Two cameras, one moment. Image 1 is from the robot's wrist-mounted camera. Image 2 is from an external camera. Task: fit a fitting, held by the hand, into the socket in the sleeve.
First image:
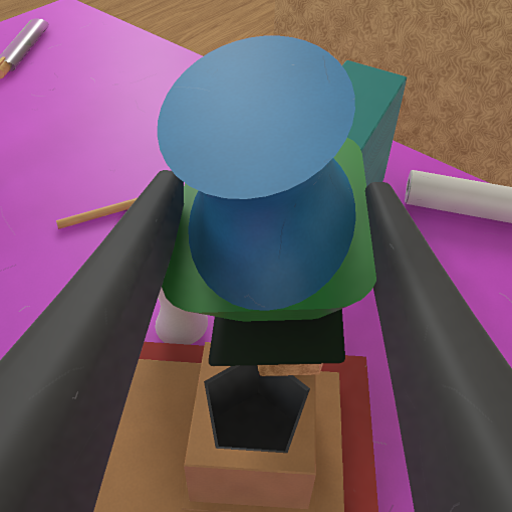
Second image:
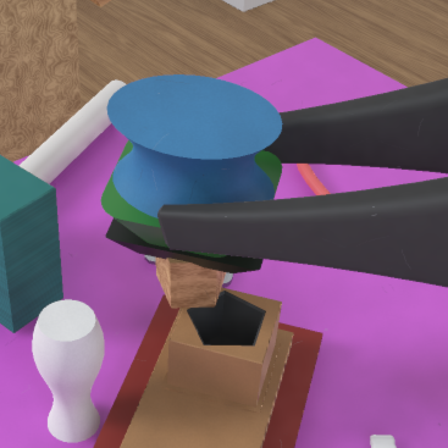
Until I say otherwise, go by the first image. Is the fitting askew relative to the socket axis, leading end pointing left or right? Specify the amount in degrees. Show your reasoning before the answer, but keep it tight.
Leading end at (290, 340)
50 mm back along its center line: (274, 229)
If it were straight, that would be at (302, 230)
The difference has a component of 27.7 px left
At about 3.99 px/mm, that's 27.7 / 3.99 = 6.9 mm
Its tail end leans asin(6.9 / 50) = 8° that way, so its leading end points right
Answer: Right, 8 degrees
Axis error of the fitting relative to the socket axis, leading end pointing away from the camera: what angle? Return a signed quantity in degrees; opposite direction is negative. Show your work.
If it were straight, the fitting would be seen about 32° from end-on
It's seen about 32° from end-on
Its tail end leans 32 - 32 = 0°
Answer: 0
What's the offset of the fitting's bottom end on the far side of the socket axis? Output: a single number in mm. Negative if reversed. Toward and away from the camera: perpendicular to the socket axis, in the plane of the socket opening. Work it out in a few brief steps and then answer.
The first image: leading end at (290, 340), socket at (255, 402)
The second image: leading end at (191, 284), socket at (227, 319)
Let g be the gap along the axis, d the offset away from the first image's camera, and s the offset to the right in the first image
s ≈ 9.1 mm
In the first image it looks 17.6 mm out along the axis: 0.44 g + 0.9 d - 0.05 s = 17.6
In the second image it looks 12.4 mm out along the axis: 0.7 g + 0.14 d + 0.7 s = 12.4
Solving: g = 5.1 mm, d = 17.6 mm
Answer: 17.6
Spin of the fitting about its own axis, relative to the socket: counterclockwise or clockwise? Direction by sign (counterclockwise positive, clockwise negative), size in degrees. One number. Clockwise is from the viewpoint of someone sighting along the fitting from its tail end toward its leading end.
1
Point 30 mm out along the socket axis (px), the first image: (257, 345)
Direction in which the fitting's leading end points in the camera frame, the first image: [0.09, 0.76, 0.64]
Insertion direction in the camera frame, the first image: [-0.05, 0.76, 0.65]
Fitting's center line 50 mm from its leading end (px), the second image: (192, 197)
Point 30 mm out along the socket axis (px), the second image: (233, 263)
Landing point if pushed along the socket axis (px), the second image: (191, 293)
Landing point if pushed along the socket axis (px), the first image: (289, 349)
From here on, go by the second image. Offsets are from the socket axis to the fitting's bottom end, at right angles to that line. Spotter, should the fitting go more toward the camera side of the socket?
Yes
